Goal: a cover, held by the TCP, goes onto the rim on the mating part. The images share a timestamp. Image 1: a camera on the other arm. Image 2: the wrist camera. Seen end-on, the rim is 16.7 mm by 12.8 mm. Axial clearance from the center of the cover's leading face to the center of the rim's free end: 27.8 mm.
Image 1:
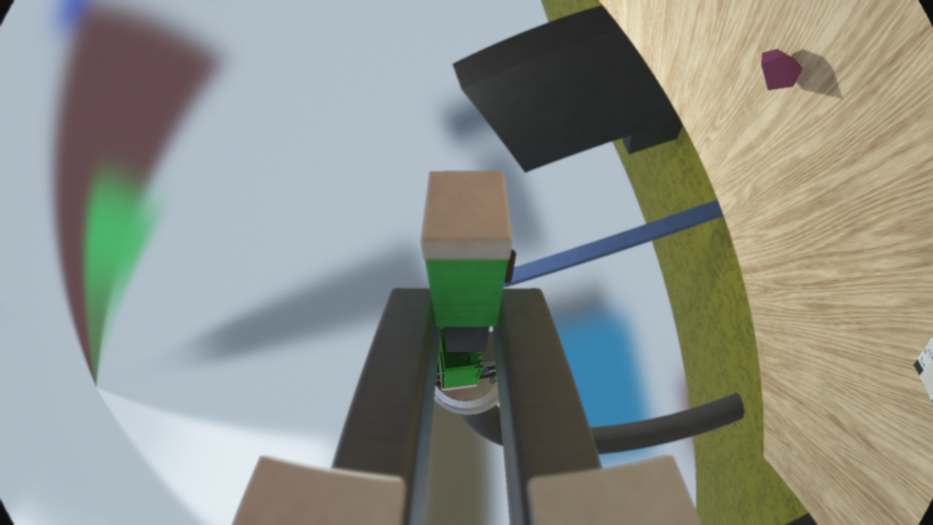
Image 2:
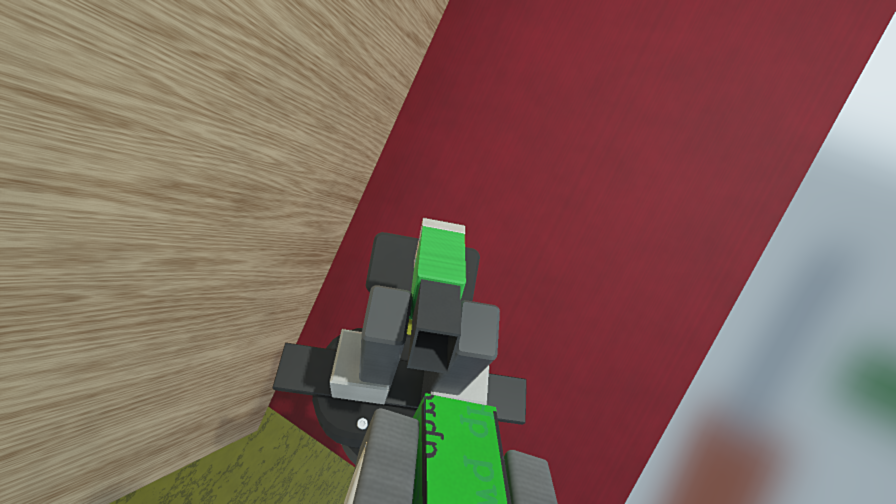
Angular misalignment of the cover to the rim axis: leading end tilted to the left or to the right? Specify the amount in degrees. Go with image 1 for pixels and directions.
Right, 4°

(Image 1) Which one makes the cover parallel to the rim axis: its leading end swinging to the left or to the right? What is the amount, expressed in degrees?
Left, 4°

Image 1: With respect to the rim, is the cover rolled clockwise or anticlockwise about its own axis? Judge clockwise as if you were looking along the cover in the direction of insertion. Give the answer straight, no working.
Clockwise

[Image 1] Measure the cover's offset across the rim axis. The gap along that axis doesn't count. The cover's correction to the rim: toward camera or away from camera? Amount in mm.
Toward camera, 5 mm.

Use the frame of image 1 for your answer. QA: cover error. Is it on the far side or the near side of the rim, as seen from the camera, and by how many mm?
Far side, 5 mm

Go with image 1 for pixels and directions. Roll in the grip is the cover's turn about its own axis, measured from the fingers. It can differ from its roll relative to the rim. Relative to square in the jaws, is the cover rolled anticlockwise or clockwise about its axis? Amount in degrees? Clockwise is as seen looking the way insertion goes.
Clockwise, 1°

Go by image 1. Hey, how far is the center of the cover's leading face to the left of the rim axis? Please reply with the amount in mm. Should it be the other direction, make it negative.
3

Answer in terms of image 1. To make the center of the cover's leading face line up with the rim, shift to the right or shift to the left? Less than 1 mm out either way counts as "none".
Right
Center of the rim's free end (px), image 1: [466, 328]
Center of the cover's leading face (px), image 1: [459, 346]
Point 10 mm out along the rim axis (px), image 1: [466, 340]
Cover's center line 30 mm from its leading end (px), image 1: [456, 368]
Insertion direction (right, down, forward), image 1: [0.00, -0.59, -0.80]
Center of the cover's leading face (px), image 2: [445, 426]
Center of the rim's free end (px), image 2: [433, 351]
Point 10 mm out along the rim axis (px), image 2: [431, 378]
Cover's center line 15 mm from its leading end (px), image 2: [448, 488]
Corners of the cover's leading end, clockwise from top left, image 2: [425, 392], [495, 406], [461, 456], [397, 445]
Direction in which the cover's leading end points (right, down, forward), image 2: [-0.06, -0.57, 0.82]
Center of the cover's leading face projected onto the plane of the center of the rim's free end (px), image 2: [446, 341]
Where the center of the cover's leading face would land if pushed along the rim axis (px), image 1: [457, 316]

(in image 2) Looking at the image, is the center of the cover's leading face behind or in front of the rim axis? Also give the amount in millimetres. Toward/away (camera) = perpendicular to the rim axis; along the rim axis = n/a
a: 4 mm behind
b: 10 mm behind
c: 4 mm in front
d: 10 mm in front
c
